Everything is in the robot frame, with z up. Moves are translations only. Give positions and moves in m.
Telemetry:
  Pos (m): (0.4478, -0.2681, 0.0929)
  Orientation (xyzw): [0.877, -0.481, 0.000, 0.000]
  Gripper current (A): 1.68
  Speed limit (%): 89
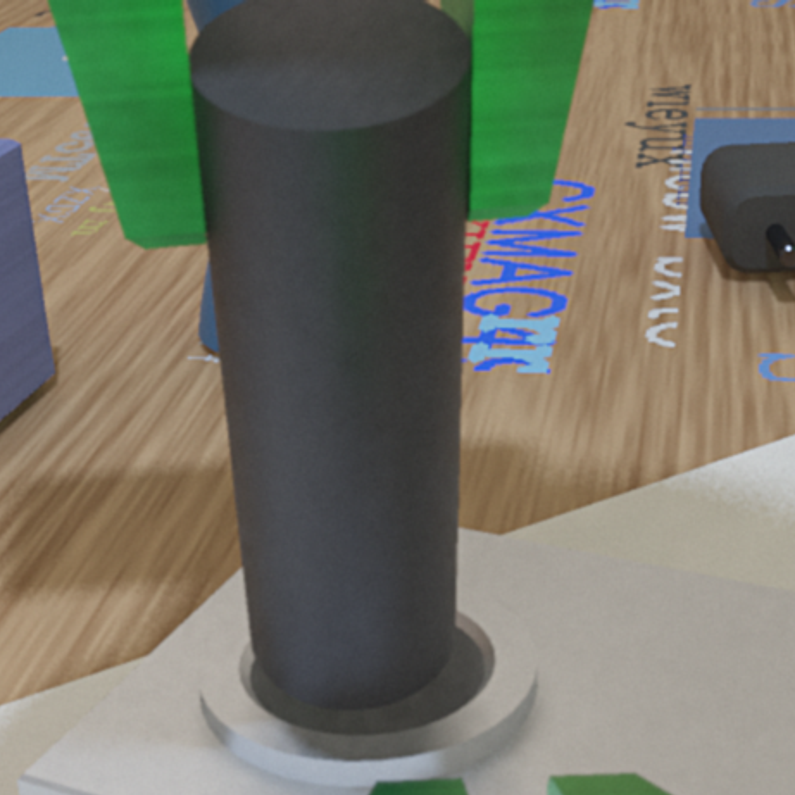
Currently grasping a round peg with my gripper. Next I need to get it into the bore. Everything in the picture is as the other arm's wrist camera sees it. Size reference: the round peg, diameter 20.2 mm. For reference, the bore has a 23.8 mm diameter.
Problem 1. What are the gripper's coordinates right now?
(0.4478, -0.2681, 0.0929)
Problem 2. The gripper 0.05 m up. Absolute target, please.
(0.4478, -0.2681, 0.1429)
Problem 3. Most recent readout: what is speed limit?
89%
